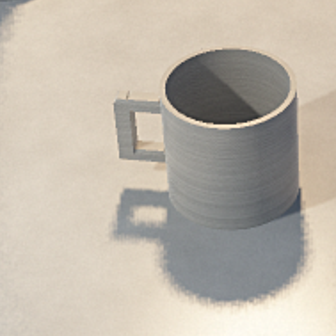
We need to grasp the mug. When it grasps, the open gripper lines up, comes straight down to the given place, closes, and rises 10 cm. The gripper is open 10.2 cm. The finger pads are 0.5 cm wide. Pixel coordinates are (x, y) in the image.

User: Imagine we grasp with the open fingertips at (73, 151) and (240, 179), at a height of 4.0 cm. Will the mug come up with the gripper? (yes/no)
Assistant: no
